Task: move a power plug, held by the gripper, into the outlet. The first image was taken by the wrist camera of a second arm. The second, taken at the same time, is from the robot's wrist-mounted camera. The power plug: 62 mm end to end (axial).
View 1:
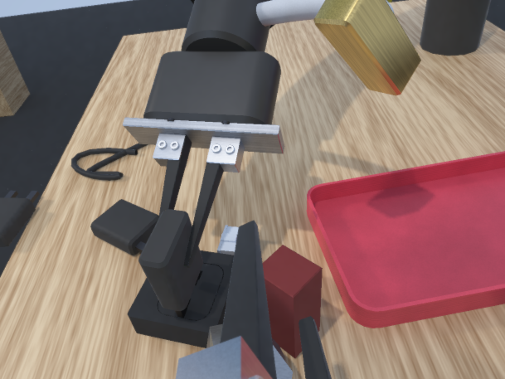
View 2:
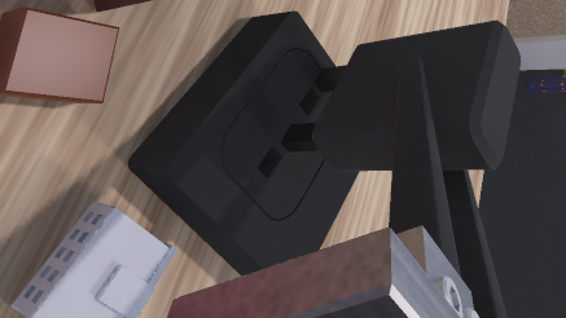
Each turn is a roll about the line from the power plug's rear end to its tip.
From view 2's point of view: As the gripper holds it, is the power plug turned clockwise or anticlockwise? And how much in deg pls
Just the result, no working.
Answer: 0°
